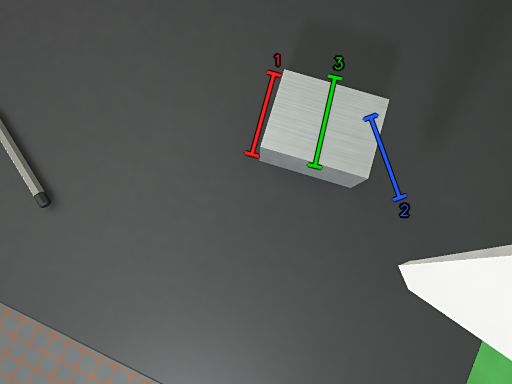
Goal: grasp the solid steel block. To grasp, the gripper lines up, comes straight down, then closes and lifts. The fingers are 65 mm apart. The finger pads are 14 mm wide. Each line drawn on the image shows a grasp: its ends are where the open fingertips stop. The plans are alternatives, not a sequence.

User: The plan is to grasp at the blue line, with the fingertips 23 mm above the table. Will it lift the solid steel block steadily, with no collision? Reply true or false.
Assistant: false

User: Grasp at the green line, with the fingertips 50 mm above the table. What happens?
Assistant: The fingers miss it, and close on air.
